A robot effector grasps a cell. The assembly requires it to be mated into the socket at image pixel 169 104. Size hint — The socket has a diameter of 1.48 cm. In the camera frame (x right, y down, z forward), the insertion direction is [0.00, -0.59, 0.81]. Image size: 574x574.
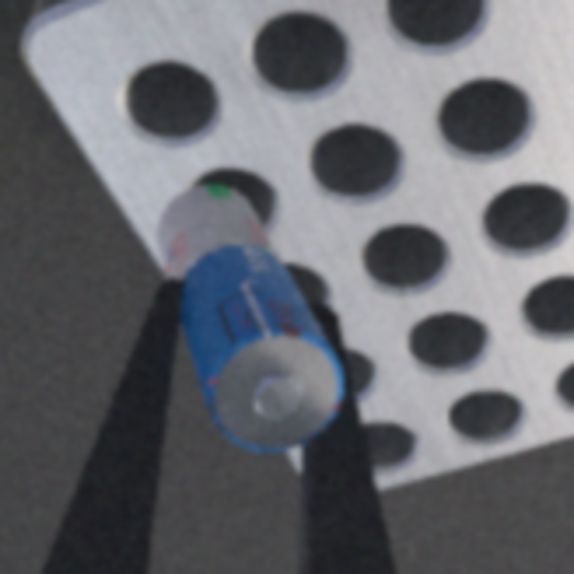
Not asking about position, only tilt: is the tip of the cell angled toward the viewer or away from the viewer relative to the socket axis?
Away
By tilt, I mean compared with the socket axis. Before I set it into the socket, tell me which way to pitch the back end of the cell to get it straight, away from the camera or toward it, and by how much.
Away from the camera by 22°
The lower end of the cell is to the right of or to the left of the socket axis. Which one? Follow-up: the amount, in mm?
8.4 mm right
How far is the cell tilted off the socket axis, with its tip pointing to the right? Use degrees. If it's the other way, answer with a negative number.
-10
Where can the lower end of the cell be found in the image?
x=206, y=232
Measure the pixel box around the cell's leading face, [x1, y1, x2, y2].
[156, 184, 257, 280]
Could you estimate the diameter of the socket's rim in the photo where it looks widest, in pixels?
93
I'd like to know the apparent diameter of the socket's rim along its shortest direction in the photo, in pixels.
76
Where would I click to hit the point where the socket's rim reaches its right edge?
x=215, y=112
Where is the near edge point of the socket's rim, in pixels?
x=175, y=66
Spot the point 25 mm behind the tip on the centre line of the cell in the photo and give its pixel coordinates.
x=236, y=301
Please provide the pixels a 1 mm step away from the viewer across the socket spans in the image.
5.2
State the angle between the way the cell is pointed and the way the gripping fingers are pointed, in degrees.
25
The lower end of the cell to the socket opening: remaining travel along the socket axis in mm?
30.6 mm
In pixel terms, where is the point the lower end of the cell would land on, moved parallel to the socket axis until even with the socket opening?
x=222, y=109
